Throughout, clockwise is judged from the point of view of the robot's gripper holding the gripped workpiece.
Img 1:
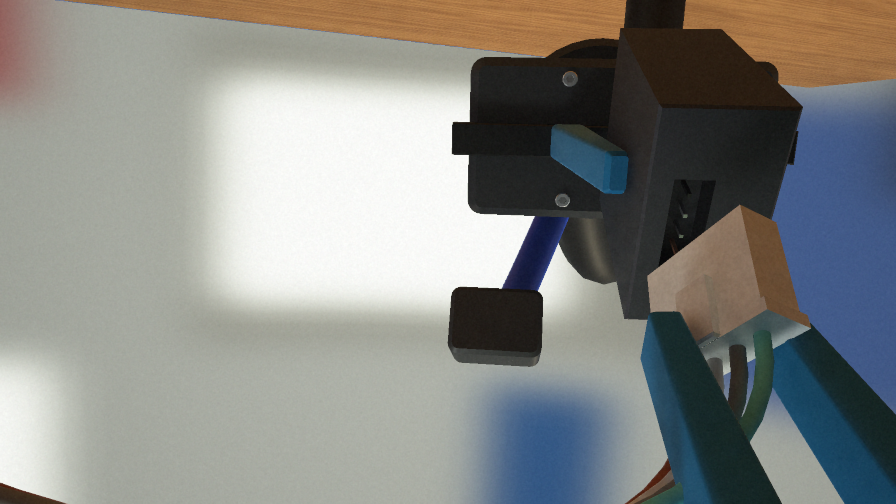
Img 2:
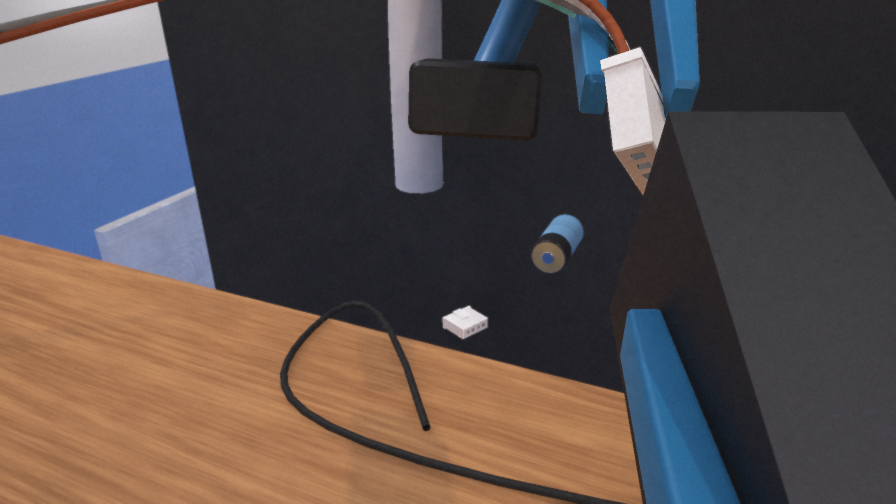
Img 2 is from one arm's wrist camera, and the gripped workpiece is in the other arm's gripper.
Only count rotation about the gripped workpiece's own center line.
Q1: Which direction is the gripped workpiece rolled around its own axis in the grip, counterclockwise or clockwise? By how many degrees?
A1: 26.2° clockwise
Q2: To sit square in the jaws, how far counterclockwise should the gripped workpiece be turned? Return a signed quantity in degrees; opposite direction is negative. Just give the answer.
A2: 26.2
